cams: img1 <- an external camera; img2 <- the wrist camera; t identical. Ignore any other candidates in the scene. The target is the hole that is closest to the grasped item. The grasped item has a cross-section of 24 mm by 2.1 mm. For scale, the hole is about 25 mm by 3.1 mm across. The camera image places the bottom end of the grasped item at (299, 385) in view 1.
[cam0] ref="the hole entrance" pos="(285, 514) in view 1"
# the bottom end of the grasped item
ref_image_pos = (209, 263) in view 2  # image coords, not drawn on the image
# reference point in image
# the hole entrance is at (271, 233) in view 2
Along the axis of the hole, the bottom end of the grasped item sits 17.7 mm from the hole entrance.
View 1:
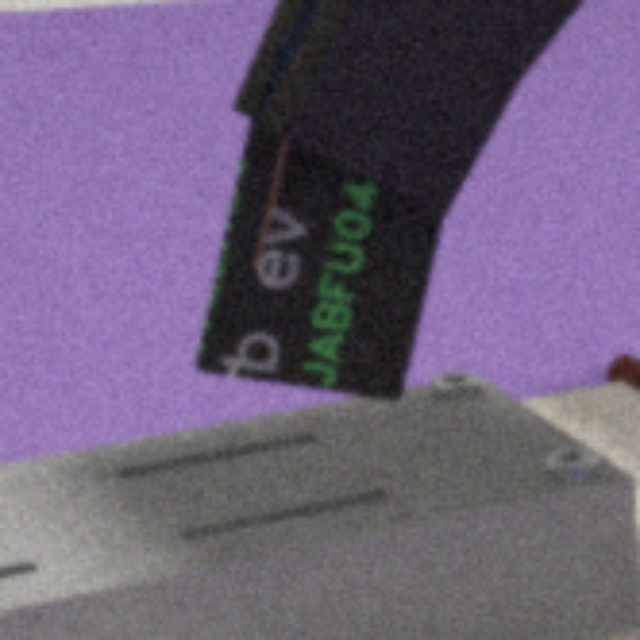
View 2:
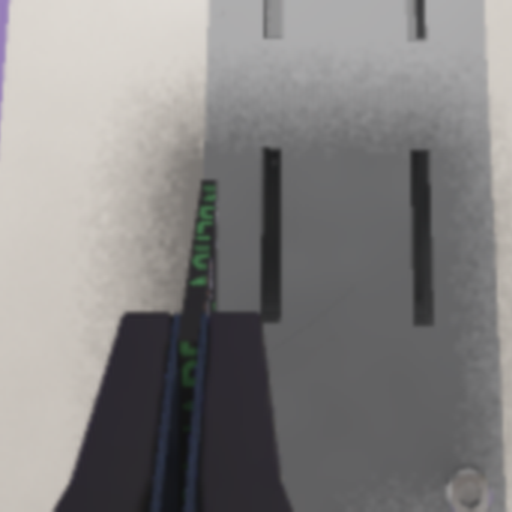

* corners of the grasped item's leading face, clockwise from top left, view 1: (194, 368), (393, 398), (401, 402), (200, 372)
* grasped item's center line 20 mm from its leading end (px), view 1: (339, 209)
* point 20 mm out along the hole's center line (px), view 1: (271, 347)
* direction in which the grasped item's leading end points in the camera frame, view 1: [-0.25, 0.95, 0.17]
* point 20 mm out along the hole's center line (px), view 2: (267, 267)
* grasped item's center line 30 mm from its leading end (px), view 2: (190, 437)
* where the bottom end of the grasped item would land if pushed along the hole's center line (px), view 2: (219, 233)
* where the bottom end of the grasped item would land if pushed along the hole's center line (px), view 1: (311, 536)
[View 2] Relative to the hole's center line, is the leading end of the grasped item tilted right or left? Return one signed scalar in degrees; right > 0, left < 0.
-1
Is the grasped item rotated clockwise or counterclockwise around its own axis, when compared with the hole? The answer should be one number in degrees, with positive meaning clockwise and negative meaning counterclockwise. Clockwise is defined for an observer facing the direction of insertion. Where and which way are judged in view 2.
0
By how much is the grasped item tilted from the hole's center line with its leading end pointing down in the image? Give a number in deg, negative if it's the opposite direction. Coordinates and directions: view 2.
-19
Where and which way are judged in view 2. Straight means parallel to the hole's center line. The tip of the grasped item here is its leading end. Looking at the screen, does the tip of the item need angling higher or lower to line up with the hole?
Lower
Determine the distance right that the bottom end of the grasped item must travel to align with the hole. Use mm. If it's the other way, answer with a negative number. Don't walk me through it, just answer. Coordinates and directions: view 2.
+8
